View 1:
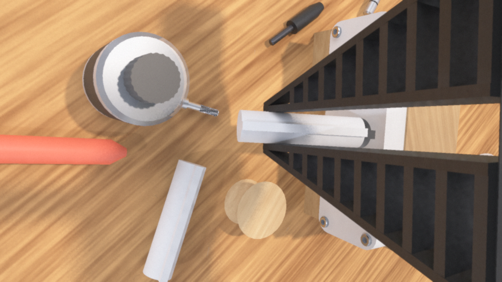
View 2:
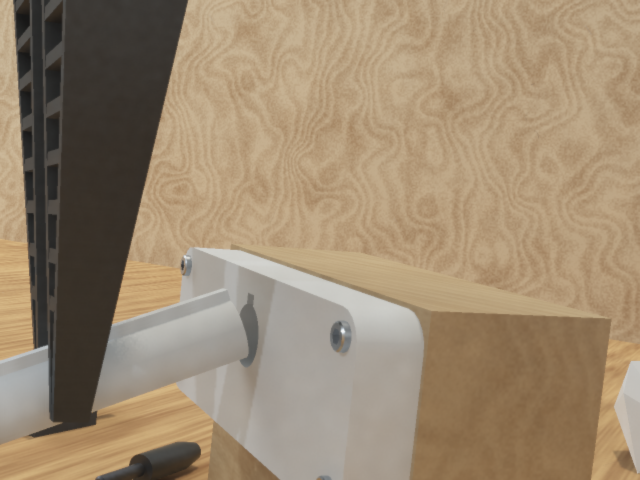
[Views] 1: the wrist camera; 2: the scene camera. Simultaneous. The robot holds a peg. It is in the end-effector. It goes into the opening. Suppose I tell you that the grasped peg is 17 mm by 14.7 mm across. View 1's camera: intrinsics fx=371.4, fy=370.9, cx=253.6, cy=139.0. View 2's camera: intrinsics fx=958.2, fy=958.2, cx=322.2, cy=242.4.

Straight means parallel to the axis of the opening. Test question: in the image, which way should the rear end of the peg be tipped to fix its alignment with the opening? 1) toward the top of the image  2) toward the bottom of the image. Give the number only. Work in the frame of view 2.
1
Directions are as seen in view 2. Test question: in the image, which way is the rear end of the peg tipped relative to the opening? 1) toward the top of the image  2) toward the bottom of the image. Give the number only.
2
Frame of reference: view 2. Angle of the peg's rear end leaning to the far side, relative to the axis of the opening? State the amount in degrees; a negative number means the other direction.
5
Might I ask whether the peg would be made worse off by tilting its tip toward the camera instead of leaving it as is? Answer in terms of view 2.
Yes
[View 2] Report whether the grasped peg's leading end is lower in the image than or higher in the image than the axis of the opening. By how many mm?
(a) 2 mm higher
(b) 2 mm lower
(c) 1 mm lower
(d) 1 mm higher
a
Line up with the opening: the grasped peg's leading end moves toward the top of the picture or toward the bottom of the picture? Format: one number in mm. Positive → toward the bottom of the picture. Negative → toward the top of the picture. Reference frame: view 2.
2
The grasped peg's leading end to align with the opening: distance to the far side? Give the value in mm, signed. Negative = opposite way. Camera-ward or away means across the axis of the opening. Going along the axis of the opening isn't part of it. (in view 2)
0
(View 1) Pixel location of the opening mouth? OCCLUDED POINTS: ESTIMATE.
(359, 133)
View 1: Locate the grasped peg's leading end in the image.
(357, 132)
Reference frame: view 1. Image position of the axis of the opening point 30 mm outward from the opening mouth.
(312, 133)
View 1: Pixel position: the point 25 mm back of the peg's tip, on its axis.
(309, 129)
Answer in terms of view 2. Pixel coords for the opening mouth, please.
(246, 335)
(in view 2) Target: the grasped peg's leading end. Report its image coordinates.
(236, 328)
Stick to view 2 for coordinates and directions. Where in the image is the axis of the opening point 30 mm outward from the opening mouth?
(120, 331)
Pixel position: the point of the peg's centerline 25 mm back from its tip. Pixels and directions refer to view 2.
(134, 362)
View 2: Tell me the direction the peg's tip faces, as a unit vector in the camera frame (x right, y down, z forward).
[0.89, -0.29, 0.35]
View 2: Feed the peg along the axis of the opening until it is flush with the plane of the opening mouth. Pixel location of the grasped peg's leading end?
(246, 328)
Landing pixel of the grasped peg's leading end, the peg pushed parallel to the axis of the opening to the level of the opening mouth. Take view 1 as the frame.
(361, 132)
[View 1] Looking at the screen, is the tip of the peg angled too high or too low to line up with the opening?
Too low
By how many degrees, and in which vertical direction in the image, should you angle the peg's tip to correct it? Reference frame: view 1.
3° up
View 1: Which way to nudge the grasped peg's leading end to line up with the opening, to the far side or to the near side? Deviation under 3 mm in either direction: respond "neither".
neither
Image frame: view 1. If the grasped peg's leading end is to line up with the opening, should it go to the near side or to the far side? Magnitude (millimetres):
far side, 2 mm
